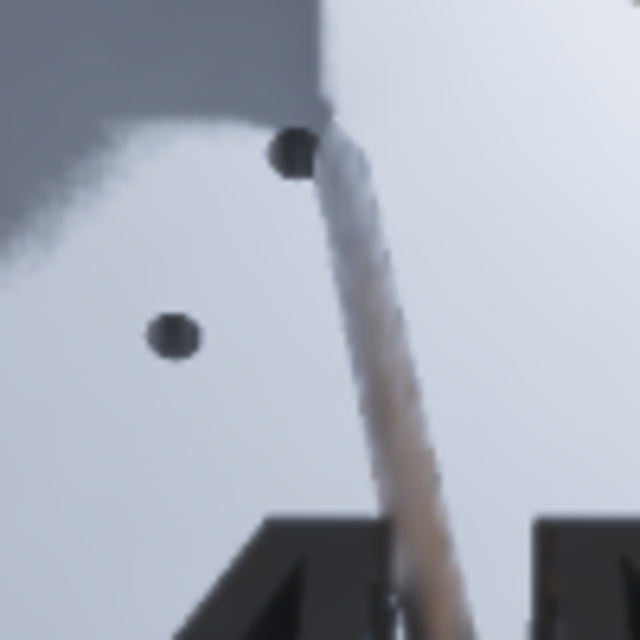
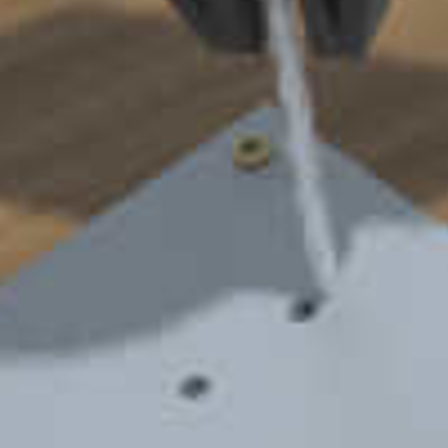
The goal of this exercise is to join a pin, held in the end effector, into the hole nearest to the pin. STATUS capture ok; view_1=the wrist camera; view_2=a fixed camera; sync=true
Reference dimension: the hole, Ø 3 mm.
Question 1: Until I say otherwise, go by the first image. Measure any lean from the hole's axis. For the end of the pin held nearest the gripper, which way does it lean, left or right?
right

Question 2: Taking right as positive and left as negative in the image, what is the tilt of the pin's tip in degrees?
-9°

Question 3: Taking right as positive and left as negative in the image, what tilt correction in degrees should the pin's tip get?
9°

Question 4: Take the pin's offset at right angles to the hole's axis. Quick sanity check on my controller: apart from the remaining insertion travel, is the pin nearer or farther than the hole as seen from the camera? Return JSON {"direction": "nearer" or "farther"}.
{"direction": "nearer"}

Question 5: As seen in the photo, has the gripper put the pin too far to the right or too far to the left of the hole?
It has put it too far to the right.

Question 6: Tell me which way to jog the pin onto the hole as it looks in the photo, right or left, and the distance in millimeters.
Left, 1 millimeter

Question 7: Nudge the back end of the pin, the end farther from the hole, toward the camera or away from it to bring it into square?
Toward the camera
